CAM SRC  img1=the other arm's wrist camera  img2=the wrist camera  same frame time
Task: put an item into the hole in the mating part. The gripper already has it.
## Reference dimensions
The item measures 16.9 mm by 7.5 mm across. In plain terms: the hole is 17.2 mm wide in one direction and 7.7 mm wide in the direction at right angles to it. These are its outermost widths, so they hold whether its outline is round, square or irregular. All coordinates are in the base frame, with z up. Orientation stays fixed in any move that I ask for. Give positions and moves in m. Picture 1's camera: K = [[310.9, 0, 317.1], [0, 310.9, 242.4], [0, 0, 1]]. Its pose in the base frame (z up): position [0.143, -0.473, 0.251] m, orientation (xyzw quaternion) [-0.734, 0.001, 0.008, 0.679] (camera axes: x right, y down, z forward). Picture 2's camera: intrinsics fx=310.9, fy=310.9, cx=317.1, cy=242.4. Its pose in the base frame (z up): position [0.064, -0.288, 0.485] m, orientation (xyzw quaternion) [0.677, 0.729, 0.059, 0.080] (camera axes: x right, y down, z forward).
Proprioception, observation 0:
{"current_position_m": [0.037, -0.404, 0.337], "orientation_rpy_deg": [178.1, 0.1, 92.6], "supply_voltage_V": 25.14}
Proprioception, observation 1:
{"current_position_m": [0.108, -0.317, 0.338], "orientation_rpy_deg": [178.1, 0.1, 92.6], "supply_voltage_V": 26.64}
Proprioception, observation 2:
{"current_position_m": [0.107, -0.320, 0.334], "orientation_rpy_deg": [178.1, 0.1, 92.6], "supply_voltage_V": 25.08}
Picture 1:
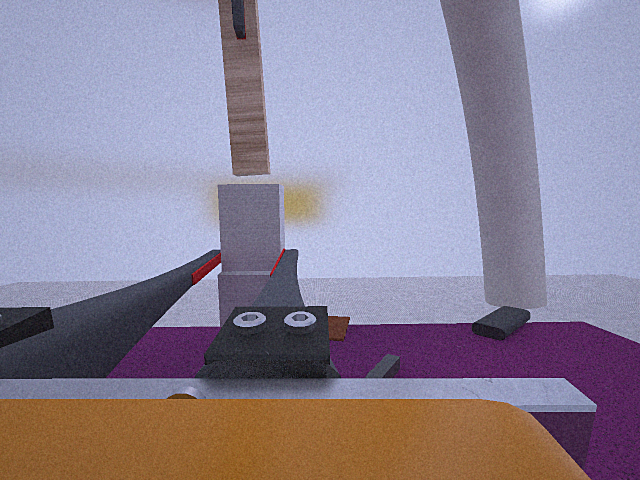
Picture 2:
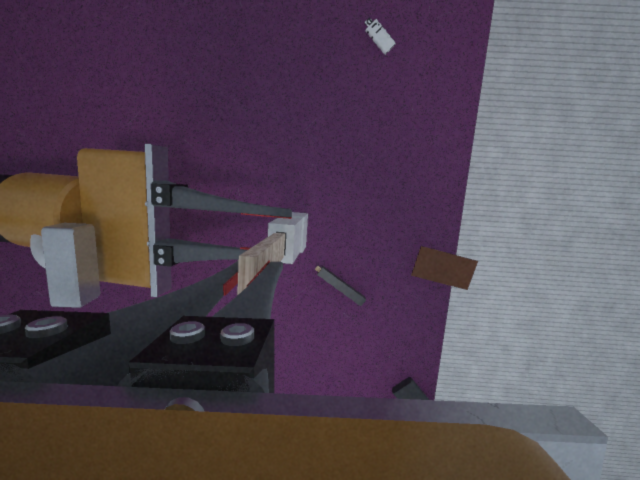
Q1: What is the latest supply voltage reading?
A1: 25.08 V

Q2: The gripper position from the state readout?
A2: [0.107, -0.320, 0.334]

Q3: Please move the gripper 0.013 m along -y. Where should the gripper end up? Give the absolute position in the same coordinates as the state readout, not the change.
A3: [0.107, -0.333, 0.334]
